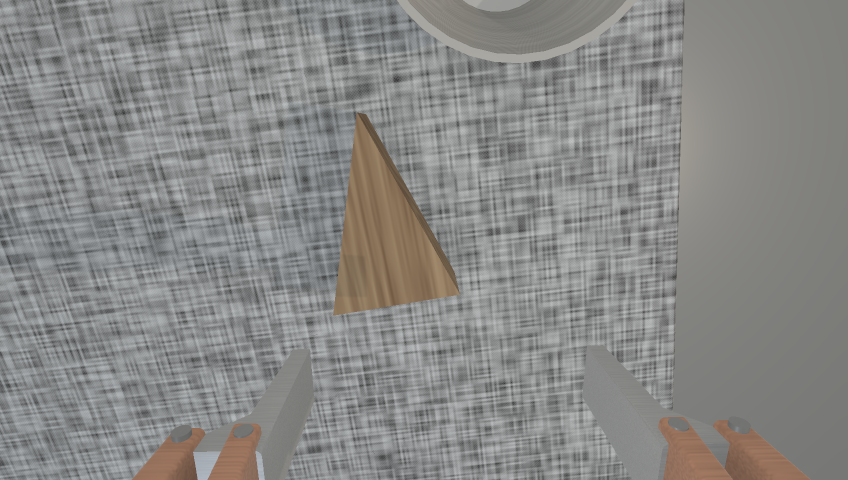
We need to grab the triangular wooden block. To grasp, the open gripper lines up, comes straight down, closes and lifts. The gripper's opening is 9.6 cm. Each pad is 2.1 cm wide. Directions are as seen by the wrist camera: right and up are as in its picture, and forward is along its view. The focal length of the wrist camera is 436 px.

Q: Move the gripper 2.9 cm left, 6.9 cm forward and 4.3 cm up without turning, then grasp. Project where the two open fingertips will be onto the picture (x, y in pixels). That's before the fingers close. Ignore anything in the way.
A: (290, 249) and (478, 247)

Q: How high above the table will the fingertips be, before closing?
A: 4.3 cm

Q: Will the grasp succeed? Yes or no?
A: No
